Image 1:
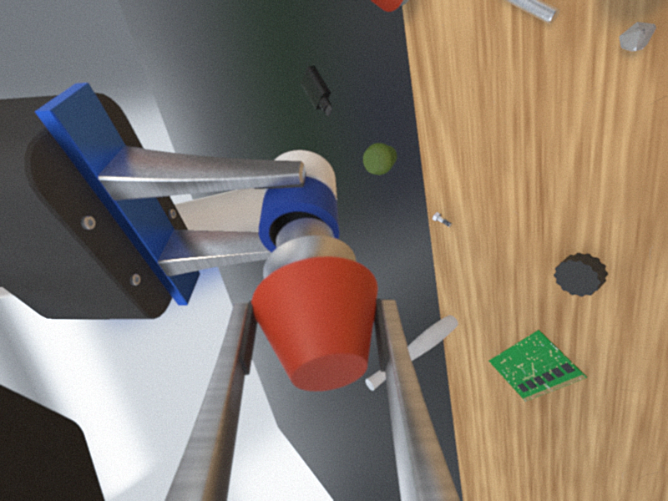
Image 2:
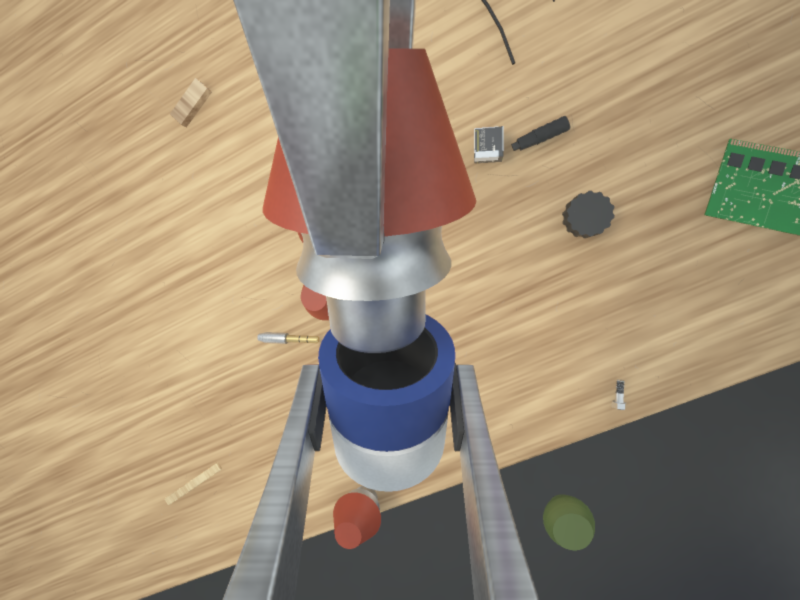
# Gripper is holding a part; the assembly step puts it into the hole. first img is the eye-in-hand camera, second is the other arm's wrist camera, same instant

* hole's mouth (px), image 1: (299, 234)
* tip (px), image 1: (304, 239)
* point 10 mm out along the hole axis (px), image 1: (298, 252)
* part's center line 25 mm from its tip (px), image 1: (314, 289)
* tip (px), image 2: (378, 325)
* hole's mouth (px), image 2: (387, 349)
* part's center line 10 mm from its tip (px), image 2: (375, 288)
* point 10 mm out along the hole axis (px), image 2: (386, 317)
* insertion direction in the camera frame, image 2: [0.00, 0.78, 0.63]
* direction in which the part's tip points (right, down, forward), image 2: [0.02, 0.86, 0.51]
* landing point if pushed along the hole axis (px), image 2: (378, 341)
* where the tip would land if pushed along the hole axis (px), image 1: (305, 230)
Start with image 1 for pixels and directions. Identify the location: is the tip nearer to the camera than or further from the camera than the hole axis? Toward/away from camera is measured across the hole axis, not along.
nearer
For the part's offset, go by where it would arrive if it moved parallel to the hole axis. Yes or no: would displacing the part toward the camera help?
No
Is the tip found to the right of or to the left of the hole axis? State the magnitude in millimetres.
2.3 mm right
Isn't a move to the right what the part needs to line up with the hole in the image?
No
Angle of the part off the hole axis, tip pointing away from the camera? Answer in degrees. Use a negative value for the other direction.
3
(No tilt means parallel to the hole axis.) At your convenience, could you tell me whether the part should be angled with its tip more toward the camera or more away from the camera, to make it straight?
Toward
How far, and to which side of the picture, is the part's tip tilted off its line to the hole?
8° to the left
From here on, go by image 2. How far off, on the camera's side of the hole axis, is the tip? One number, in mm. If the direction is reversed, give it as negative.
-2.8
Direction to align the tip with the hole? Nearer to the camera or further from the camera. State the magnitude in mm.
2.8 mm nearer
